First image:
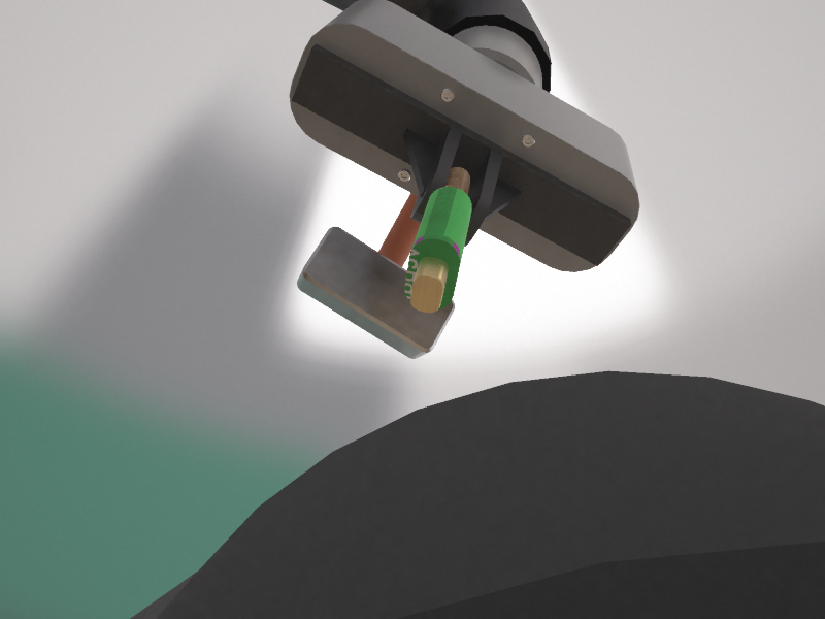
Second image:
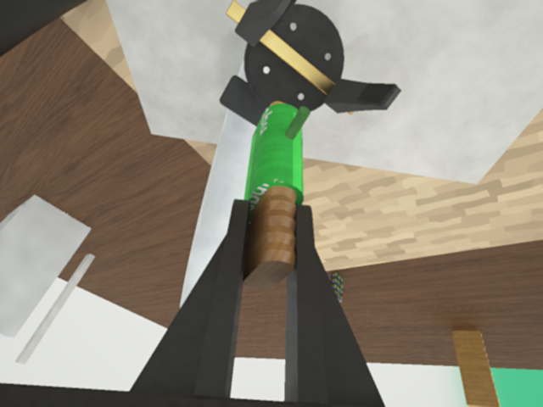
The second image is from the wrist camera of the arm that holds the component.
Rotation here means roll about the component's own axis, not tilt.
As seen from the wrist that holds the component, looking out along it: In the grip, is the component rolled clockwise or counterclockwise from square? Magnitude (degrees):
Clockwise, 18.6°
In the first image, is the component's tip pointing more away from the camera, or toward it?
Toward
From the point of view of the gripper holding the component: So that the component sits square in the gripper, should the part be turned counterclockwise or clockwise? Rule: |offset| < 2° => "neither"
Counterclockwise
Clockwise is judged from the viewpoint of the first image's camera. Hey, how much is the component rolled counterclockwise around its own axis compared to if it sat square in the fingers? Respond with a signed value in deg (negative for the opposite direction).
18.6
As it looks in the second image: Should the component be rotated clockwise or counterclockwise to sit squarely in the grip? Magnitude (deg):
Counterclockwise, 18.6°
